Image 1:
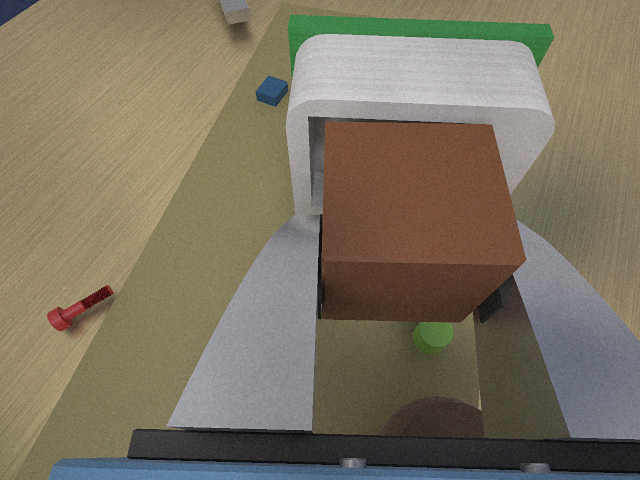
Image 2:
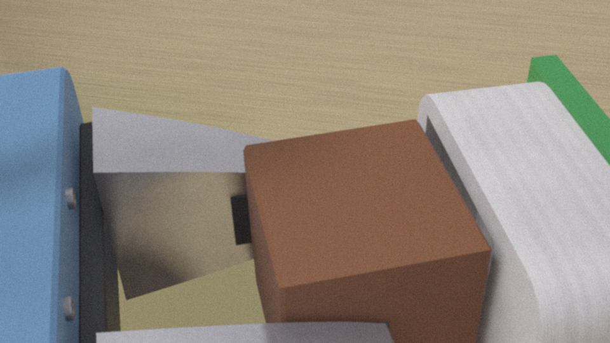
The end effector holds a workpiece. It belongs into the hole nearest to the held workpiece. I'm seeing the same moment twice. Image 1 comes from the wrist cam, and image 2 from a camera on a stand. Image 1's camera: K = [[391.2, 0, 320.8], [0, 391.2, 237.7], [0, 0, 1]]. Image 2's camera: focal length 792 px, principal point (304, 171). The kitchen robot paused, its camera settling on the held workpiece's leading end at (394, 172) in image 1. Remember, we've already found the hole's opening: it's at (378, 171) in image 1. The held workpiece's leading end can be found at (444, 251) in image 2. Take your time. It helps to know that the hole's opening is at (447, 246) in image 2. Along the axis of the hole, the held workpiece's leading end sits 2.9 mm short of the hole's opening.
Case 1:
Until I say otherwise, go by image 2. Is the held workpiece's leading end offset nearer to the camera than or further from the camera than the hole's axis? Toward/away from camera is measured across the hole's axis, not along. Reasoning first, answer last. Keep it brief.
Image 2: leading end at (444, 251), hole at (447, 246)
Image 1: leading end at (394, 172), hole at (378, 171)
Let g be the gap along the axis, d the offset away from image 2's camera, and s the offset downward in image 2
s ≈ 1.2 mm
In image 2 it looks 1.0 mm out along the axis: 0.96 g + 0.29 d = 1.0
In image 1 it looks 5.4 mm across the axis (right is positive): -0.78 d + 0.63 s = 5.4
Solving: g = 2.8 mm, d = -6.0 mm
So: Nearer
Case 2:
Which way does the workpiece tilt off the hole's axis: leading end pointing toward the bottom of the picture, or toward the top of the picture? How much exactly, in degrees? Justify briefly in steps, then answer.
Leading end at (444, 251)
30 mm back along its center line: (326, 273)
If it were straight, that would be at (325, 268)
The difference has a component of 4.7 px toward the bottom of the picture
At about 4.16 px/mm, that's 4.7 / 4.16 = 1.1 mm
Its back end leans asin(1.1 / 30) = 2° that way, so its leading end points toward the top of the picture
So: 2 degrees up
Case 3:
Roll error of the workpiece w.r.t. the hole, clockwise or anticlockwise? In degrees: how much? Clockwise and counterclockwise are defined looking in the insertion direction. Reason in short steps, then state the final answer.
Across its leading end, its midline runs from (414, 192) to (479, 322)
Matched to the hole, that would run from (414, 192) to (479, 322)
So it's rolled about 0°
So: 0 degrees
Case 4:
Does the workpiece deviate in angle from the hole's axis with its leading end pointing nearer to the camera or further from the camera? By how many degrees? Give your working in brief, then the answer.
If it were straight, the workpiece would be seen about 74° from end-on
It's seen about 73° from end-on
Its back end leans 74 - 73 = 1° nearer to the camera, so its leading end points further from the camera
So: 1 degree further
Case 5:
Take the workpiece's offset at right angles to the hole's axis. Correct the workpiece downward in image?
No
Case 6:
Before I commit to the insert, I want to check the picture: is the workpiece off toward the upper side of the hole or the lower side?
It's off toward the lower side in the picture.
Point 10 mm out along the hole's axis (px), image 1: (378, 194)
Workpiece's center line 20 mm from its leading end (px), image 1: (398, 222)
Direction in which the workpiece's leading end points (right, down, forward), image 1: [0.02, -0.88, 0.48]
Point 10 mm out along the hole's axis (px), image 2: (409, 251)
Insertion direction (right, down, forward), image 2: [0.98, -0.12, 0.13]
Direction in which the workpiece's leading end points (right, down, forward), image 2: [0.98, -0.16, 0.15]
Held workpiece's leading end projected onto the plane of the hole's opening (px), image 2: (455, 250)
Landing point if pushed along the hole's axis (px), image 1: (394, 166)
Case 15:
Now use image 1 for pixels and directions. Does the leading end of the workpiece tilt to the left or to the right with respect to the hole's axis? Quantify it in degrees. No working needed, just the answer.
2 degrees left
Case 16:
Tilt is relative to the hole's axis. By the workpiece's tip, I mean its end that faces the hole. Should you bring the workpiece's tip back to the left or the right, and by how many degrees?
The right, 2°
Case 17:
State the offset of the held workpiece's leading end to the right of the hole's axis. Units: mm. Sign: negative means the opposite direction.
+5.5
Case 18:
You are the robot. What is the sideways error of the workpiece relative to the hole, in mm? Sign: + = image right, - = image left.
+5.5 mm
